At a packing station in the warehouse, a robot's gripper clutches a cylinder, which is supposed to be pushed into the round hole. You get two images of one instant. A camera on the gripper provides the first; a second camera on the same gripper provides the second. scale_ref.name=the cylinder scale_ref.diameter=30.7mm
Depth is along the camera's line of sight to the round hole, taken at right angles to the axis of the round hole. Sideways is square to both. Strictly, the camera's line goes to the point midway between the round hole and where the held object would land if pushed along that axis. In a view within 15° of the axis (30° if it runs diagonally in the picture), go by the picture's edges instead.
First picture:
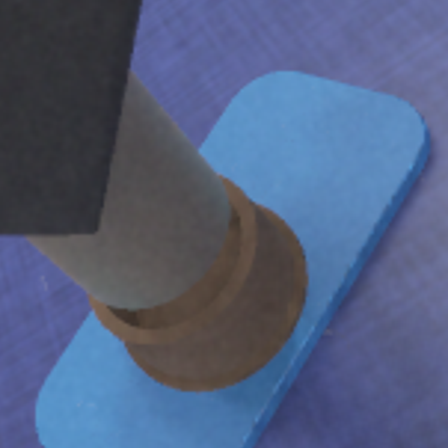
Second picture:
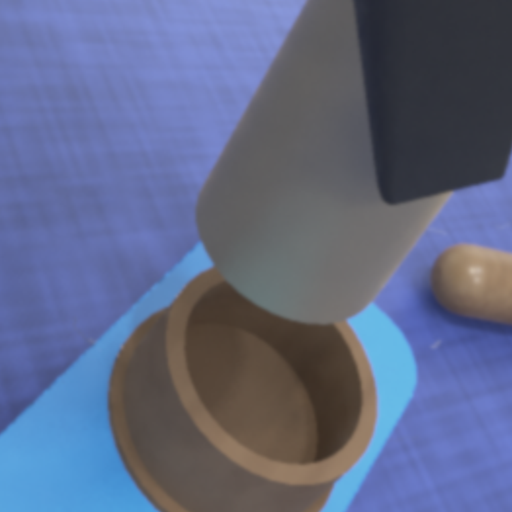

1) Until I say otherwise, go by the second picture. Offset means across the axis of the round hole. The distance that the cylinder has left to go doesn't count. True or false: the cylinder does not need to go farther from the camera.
True

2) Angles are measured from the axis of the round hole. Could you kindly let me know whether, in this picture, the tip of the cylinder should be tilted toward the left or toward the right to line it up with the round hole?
The tip should be tilted toward the left.

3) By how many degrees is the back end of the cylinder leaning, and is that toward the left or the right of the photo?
6°, toward the left.

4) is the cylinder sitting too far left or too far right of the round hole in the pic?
too far left

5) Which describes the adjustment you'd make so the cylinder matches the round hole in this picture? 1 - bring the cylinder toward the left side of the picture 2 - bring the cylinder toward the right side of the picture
2
